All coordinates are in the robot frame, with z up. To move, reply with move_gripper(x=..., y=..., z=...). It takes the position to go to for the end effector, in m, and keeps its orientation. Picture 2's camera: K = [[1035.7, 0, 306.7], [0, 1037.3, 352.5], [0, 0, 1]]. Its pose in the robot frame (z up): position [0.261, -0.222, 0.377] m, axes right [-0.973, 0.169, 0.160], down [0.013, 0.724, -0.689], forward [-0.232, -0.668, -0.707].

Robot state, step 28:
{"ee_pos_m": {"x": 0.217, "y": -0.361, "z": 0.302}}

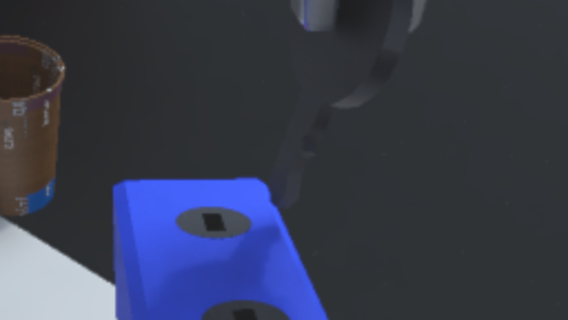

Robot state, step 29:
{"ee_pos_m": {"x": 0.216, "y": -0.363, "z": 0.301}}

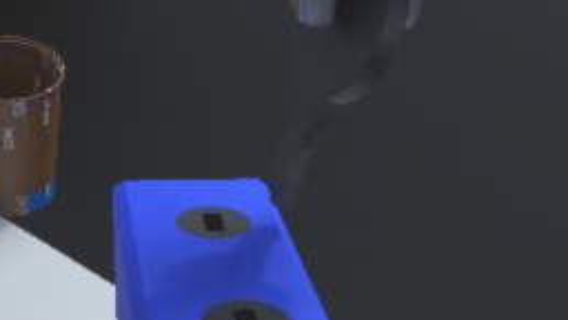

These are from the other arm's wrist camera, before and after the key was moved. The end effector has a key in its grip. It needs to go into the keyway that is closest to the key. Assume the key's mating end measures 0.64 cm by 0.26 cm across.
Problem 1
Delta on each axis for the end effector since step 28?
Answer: {"x": -0.001, "y": -0.002, "z": -0.001}
